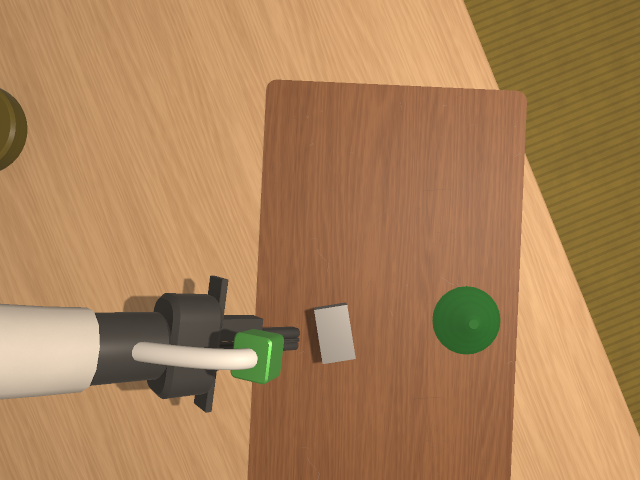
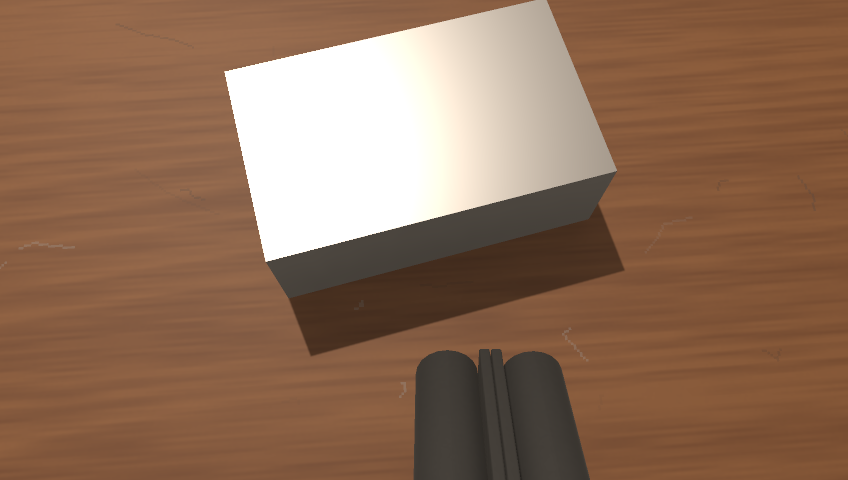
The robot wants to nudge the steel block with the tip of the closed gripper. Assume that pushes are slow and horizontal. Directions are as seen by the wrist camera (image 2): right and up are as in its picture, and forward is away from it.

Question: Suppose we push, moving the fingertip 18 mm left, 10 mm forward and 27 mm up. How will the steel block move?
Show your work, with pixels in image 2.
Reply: The push goes from [487, 389] to [369, 210].
In image 2, it goes mostly up.
The center of mass is at [416, 149]. Projected to the push's height, it's at [416, 159].
The push's line passes left of the center of mass.
Pushing up, left of the center of mass, turns it clockwise.
Answer: It slides, and turns clockwise by about 25° (seen from above).

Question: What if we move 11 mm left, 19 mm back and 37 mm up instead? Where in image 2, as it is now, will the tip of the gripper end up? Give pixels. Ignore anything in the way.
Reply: [411, 118]
